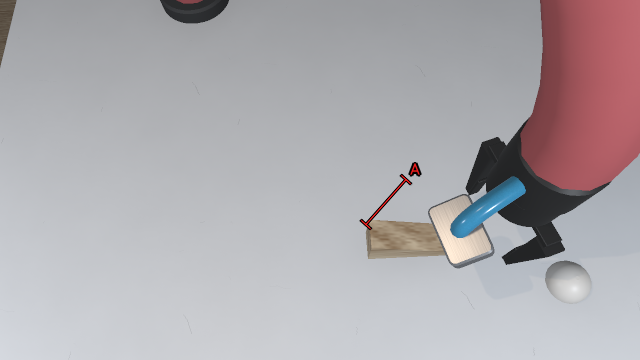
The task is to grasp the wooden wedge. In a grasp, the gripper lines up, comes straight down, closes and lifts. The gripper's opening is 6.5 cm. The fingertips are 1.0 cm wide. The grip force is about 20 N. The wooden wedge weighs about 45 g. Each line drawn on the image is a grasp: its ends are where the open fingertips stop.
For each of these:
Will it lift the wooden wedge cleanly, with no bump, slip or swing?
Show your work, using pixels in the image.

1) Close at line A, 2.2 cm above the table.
Open fingertips: (365, 224) and (405, 179)
Way in: a finger hits the wooden wedge at (371, 221).
Answer: No.
